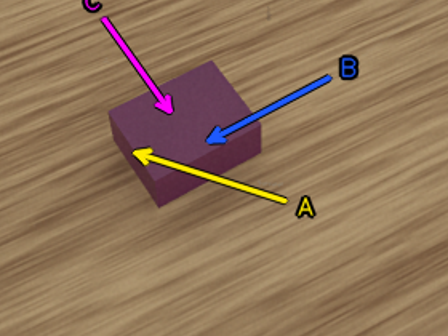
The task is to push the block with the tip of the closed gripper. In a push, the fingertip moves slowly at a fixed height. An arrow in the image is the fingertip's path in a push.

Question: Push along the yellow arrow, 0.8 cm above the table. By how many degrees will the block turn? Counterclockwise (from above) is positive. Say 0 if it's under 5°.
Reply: -40

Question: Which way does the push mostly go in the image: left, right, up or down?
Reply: left

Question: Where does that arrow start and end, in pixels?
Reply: From [284, 200] to [135, 152]
